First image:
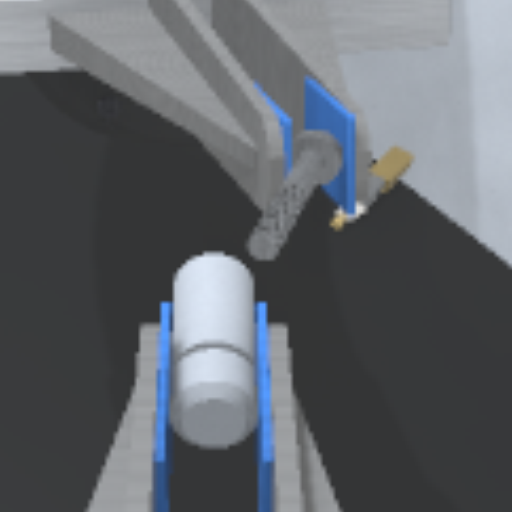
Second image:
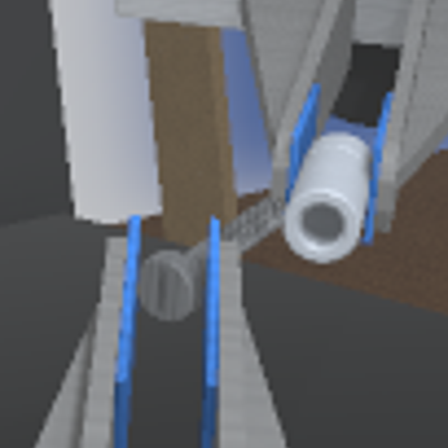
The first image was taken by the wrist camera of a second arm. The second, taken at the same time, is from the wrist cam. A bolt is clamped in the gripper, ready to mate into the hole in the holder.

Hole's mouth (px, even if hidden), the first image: x=213, y=284
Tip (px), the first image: x=262, y=247
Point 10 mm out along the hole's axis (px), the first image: x=213, y=239
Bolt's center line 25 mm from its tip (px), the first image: x=314, y=158
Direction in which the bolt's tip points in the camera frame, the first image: [-0.31, 0.55, -0.77]
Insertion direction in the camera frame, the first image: [0.00, 0.62, -0.78]
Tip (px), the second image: x=270, y=213
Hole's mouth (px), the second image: x=321, y=227
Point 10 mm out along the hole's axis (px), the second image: x=312, y=255
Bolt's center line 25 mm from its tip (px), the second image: x=170, y=284
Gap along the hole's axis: 0.43 cm
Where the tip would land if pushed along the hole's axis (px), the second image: x=275, y=201
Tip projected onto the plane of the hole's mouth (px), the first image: x=262, y=267
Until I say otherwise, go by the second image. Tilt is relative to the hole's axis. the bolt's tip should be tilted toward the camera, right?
no
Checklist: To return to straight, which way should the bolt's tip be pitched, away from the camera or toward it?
The tip should be pitched 7° away from the camera.
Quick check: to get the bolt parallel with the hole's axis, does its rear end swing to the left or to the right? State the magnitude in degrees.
Right, 17°
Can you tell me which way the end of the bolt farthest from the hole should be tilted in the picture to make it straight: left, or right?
Right
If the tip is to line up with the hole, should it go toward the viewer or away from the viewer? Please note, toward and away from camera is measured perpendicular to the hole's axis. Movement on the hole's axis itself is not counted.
Away
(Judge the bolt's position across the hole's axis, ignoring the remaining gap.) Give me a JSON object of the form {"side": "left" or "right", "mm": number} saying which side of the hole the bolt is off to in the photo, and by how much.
{"side": "left", "mm": 6.4}
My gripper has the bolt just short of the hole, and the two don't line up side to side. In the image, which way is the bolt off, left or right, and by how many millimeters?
Left, 6.4 mm
